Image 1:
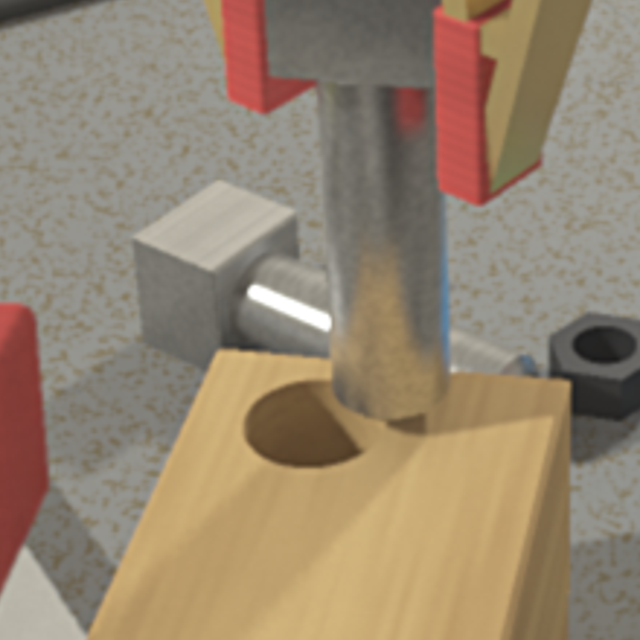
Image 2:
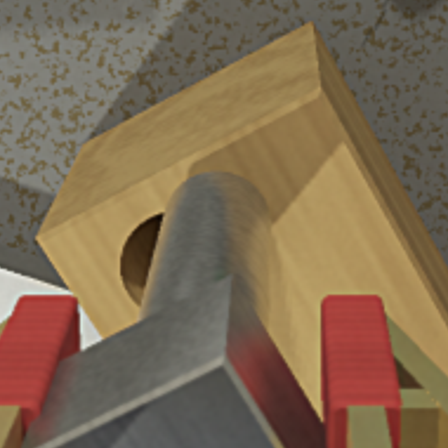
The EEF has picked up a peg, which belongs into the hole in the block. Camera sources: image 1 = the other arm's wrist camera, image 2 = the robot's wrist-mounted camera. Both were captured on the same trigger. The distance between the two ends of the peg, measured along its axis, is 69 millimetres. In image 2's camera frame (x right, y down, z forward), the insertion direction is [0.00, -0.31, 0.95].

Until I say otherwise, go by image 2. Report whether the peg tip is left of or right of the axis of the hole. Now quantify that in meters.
right, 0.0039 m
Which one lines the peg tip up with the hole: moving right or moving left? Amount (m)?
left, 0.0039 m
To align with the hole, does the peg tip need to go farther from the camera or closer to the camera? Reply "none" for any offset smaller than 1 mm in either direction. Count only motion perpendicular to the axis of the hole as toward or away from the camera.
farther
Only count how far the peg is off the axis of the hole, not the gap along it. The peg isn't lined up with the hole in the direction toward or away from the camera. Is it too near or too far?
Too near
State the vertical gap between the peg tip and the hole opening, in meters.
0.0017 m
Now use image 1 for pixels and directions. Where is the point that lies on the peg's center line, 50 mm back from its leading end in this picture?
(378, 49)
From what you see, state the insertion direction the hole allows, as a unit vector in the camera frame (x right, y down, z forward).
[-0.01, 0.88, 0.48]
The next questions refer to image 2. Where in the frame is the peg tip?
(217, 216)
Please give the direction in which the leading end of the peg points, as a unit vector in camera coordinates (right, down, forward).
[0.00, -0.31, 0.95]
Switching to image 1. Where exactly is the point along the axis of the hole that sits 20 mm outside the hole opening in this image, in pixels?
(306, 291)
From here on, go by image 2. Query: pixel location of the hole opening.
(181, 267)
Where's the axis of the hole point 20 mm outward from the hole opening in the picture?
(169, 330)
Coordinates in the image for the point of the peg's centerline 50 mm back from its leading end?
(194, 394)
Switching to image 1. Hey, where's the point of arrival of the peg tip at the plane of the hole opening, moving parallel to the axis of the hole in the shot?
(392, 405)
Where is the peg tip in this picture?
(392, 394)
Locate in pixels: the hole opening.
(314, 422)
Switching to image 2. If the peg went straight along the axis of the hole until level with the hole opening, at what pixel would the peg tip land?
(218, 212)
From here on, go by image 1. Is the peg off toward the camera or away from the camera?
away from the camera
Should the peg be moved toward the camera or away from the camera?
toward the camera
